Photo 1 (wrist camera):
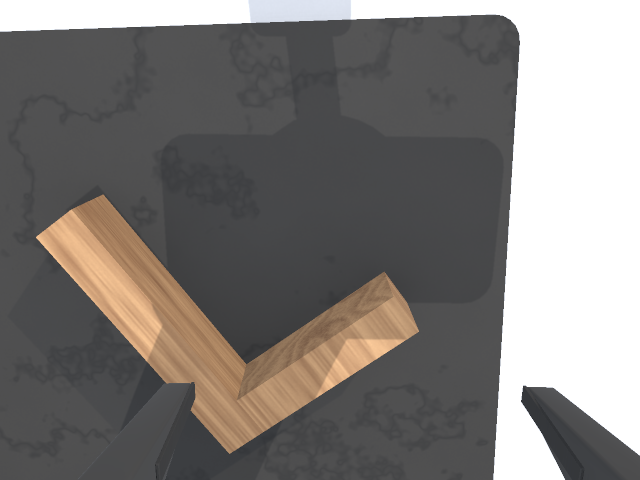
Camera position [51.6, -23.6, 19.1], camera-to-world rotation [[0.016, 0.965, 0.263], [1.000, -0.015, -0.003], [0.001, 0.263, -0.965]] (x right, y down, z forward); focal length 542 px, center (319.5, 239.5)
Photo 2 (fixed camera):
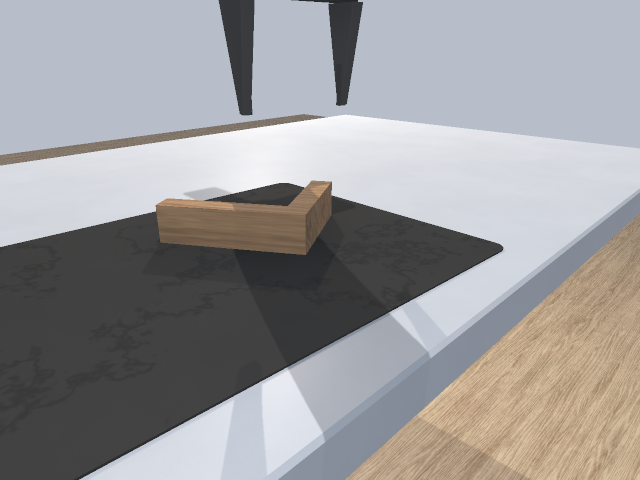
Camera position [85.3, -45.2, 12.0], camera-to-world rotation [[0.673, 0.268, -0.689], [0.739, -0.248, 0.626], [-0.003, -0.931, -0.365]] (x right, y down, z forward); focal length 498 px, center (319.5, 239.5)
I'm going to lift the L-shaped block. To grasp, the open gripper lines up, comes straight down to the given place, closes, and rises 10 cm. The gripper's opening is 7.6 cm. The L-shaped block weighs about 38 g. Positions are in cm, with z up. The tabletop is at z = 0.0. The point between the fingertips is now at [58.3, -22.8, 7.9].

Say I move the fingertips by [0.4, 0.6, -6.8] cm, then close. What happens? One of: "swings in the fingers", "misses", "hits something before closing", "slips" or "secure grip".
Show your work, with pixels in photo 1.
Open fingertips: [254, 297] and [468, 299]
Their height above the table: 1.1 cm
Way in: clear.
The fingers overlap it by 1.5 cm from their tips.
They meet a corner or a slope.
That's too steep for friction to hold.
Answer: slips
